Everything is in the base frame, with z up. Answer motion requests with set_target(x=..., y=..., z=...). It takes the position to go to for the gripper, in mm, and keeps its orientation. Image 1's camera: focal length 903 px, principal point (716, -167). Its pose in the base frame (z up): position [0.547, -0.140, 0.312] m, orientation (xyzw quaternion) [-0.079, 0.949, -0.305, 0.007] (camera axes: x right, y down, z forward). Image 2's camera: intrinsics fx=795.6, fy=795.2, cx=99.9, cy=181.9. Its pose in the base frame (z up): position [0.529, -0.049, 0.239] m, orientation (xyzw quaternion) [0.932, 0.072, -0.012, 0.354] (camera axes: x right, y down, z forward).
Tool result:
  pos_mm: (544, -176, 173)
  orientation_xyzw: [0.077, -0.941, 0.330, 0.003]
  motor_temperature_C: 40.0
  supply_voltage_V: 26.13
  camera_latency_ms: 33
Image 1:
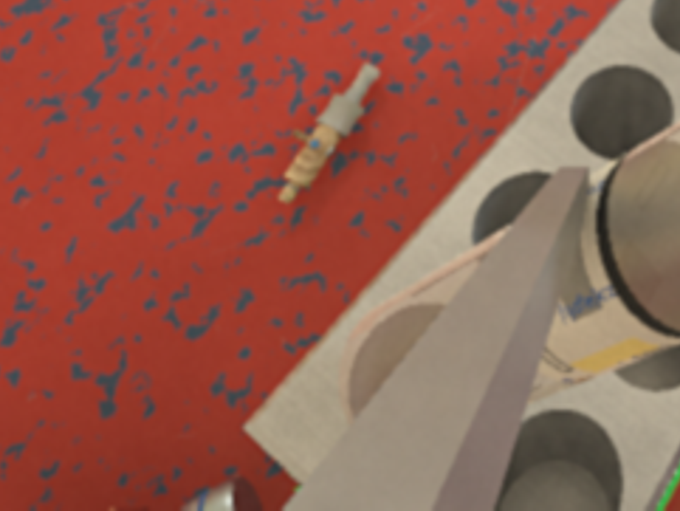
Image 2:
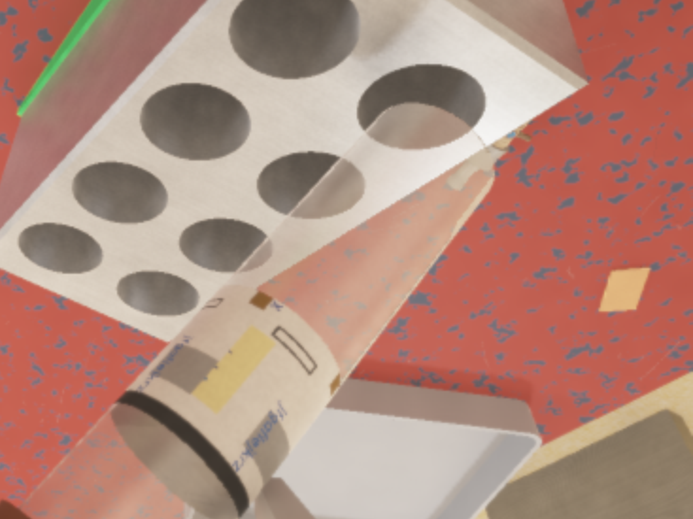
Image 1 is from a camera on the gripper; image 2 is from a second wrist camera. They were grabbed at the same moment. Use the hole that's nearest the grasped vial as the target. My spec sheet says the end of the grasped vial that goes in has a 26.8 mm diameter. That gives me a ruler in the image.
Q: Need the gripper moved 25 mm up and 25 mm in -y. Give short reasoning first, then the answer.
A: Now at (544, -176, 173)
Move by (0, -25, 25)
x: 544 + 0 = 544
y: -176 - 25 = -201
z: 173 + 25 = 198
Answer: set_target(x=544, y=-201, z=198)
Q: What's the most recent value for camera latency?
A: 33 ms
